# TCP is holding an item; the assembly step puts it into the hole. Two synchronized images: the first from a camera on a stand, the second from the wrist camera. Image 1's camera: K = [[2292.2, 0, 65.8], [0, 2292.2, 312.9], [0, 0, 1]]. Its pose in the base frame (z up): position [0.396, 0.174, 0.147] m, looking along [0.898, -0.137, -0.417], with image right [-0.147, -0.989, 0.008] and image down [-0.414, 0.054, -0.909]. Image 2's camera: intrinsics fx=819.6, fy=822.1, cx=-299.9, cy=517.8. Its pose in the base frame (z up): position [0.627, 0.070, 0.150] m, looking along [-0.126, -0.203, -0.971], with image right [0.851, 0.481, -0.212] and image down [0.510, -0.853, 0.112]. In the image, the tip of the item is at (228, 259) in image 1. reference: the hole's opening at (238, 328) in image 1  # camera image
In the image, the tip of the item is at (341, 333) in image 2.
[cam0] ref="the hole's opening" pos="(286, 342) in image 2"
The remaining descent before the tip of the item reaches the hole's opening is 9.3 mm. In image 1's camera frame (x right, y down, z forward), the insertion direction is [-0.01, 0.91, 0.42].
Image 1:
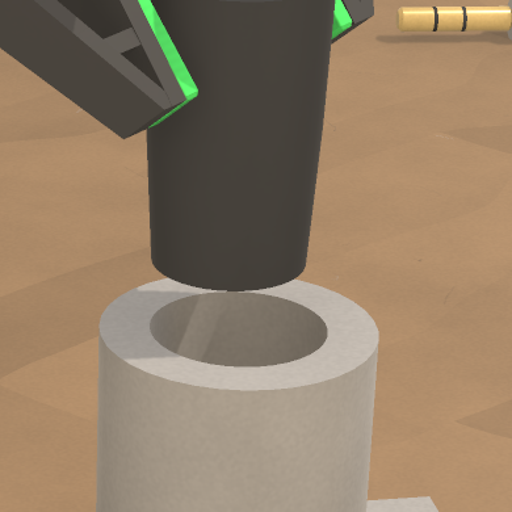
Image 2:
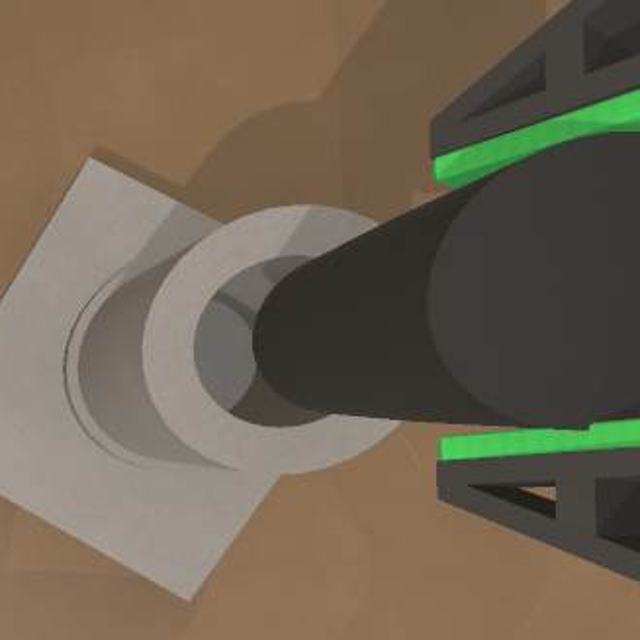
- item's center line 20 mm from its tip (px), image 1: (234, 119)
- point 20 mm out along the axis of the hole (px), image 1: (244, 191)
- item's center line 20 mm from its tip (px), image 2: (441, 314)
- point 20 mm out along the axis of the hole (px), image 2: (366, 326)
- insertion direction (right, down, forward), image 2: [0.21, -0.11, 0.97]
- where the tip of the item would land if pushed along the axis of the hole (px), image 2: (305, 340)
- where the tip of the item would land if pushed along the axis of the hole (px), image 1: (225, 322)
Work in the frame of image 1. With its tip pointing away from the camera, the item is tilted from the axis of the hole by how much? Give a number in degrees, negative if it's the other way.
0
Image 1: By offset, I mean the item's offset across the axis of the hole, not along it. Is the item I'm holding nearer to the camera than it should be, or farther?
It's farther than it should be.
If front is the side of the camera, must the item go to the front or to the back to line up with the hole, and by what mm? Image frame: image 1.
To the front, 1.6 mm.
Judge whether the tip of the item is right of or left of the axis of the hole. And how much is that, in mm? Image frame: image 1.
left, 1.8 mm
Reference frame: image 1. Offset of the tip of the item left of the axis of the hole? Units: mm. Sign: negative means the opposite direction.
1.8
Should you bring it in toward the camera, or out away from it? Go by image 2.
In toward the camera
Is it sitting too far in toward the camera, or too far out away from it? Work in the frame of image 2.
Too far out away from it
